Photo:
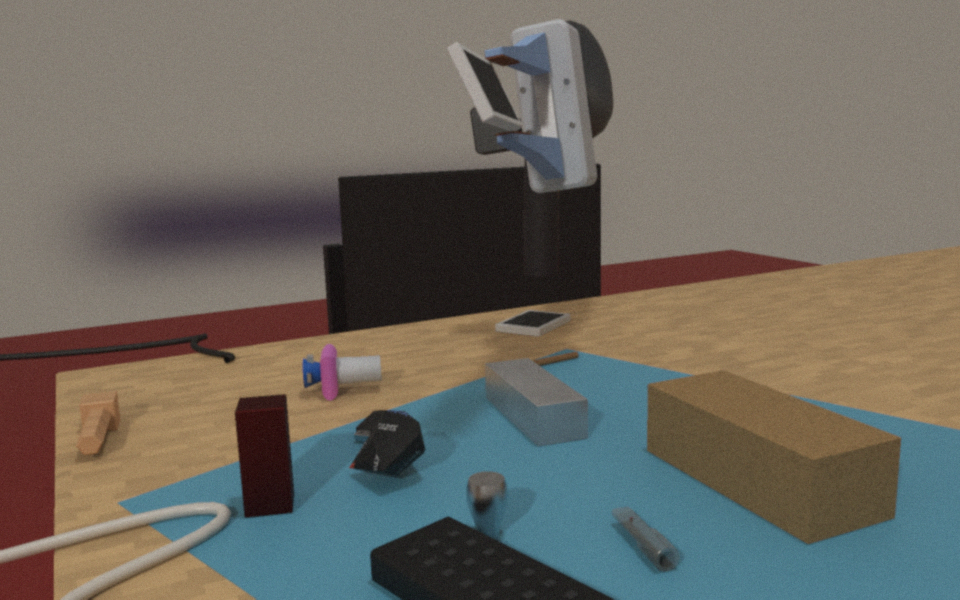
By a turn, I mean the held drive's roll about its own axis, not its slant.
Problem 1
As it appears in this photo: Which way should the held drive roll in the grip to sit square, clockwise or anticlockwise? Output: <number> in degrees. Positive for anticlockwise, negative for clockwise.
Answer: -19

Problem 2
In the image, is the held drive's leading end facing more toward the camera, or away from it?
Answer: toward
